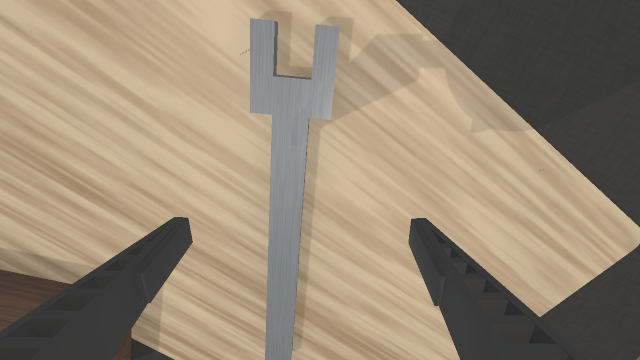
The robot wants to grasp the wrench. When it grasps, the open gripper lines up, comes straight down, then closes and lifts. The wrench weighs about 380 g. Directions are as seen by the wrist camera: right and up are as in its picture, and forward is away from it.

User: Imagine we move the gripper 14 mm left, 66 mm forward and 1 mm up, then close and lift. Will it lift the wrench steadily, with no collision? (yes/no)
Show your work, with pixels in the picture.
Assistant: Open fingertips: (213, 210) and (352, 210)
Their height above the table: 6 mm
Way in: clear.
The fingers overlap it by 5 mm from their tips.
Width at the pads: 18 mm
Once gripped, the pads press on it about 5° from head-on.
Weight: about 380 g
Center of mass: (286, 213), 2 mm horizontally from the middle of where it's gripped
The pads can hold that.
Answer: yes

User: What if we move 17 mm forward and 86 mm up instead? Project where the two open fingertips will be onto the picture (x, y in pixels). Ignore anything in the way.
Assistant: (207, 19) and (397, 17)

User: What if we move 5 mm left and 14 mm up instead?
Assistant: (178, 190) and (395, 191)
